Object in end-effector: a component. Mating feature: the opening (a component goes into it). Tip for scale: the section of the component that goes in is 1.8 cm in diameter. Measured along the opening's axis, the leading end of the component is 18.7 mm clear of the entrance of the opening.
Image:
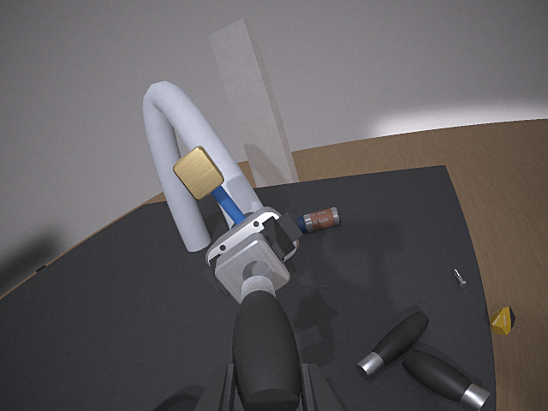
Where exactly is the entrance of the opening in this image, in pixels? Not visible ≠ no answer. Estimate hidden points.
(257, 274)

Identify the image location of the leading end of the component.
(257, 289)

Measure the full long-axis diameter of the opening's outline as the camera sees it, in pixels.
30 px

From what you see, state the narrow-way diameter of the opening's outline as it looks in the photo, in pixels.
27 px

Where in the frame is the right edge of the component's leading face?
(272, 286)

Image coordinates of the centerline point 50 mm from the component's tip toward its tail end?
(264, 347)

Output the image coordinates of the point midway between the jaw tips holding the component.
(267, 372)

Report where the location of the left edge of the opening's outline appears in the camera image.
(242, 277)

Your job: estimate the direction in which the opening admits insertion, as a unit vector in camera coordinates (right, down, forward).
[-0.13, -0.15, 0.98]

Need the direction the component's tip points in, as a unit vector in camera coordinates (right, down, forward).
[-0.09, -0.19, 0.98]

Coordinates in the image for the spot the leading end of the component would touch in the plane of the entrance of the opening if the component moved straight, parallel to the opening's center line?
(254, 275)

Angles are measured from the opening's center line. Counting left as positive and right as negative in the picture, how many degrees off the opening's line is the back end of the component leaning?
3°

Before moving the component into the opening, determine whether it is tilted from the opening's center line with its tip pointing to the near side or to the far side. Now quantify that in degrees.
near side, 1°

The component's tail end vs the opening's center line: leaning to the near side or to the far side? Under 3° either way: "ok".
ok
